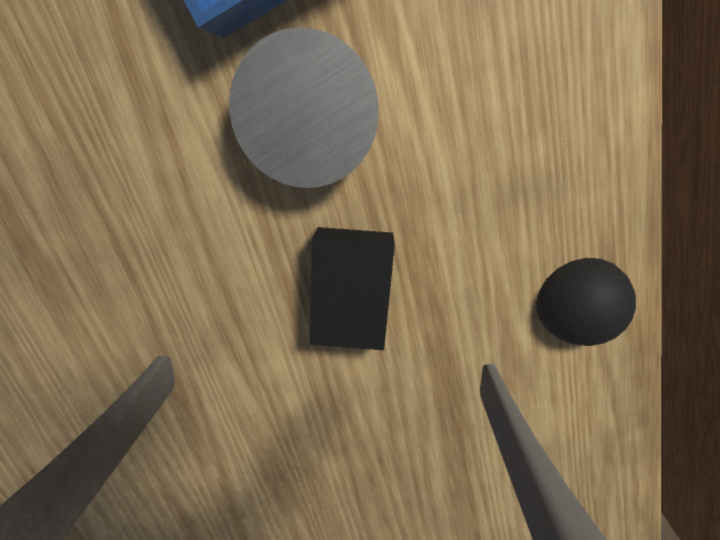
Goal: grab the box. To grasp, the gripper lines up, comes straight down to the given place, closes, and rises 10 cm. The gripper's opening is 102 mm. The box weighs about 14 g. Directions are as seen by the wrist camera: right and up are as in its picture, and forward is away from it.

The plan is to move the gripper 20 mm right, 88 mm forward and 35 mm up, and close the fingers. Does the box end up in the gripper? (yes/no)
yes

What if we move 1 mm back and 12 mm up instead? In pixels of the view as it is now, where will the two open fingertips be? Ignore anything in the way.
(172, 335) and (481, 342)

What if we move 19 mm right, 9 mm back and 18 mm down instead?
(222, 435) and (552, 445)
